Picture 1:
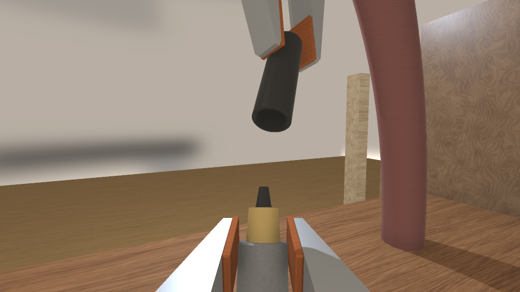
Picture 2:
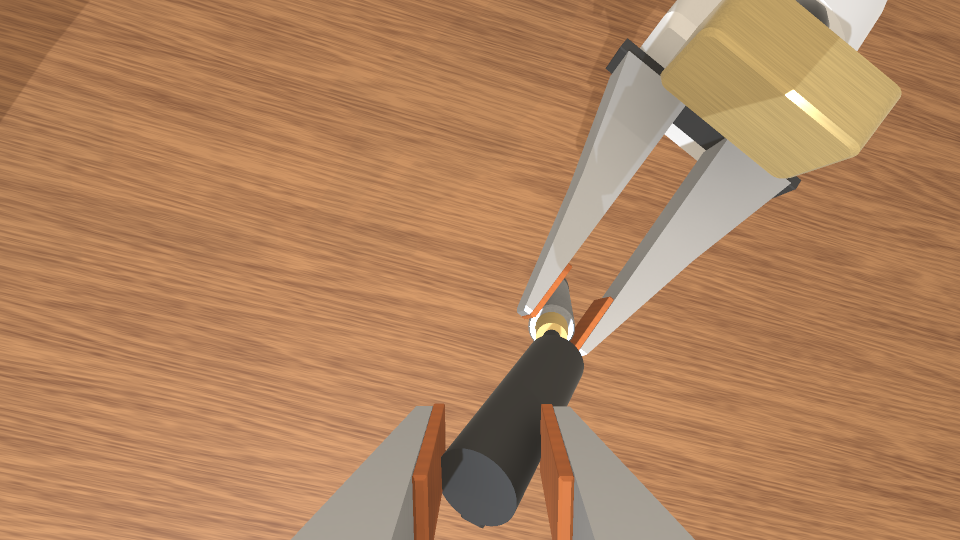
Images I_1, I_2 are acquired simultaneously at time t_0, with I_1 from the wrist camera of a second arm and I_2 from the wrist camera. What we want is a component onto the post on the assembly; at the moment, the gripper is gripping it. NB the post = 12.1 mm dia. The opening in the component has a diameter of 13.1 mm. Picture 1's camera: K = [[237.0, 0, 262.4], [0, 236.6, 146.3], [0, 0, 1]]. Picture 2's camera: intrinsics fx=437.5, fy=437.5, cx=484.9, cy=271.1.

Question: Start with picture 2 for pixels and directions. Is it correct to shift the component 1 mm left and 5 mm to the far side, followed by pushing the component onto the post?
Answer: Not yet. Swing the component's rear end 17° right and 6° to the near side, pivoting on its leading end. Then make that move, and guide it straight on.
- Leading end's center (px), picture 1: (271, 120)
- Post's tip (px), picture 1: (263, 187)
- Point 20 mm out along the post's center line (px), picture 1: (264, 137)
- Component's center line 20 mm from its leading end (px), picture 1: (278, 85)
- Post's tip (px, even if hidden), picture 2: (551, 345)
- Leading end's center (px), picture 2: (555, 361)
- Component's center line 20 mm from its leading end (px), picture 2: (530, 400)
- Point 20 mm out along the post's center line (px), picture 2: (551, 370)
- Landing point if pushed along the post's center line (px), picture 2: (554, 331)
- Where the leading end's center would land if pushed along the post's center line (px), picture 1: (270, 185)
